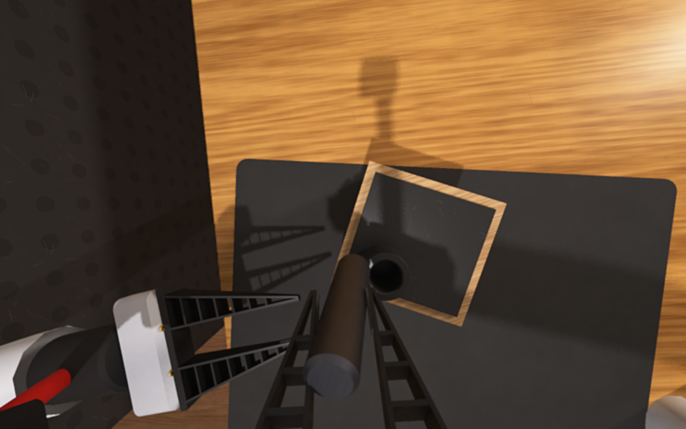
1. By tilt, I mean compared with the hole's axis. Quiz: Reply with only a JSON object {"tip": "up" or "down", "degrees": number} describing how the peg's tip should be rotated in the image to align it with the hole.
{"tip": "down", "degrees": 15}
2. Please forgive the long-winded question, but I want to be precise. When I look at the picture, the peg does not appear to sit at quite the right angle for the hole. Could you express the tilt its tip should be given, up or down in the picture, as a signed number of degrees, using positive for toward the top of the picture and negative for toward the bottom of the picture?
-15°
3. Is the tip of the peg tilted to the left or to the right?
The tip is tilted to the right.
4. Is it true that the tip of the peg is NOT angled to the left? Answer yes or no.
yes
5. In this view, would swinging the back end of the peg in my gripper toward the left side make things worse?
Yes
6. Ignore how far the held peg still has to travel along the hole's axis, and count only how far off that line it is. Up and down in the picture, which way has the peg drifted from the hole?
Up
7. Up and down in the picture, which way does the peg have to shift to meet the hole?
Down
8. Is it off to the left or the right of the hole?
left
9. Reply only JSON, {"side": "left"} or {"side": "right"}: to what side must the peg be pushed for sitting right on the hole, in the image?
{"side": "right"}
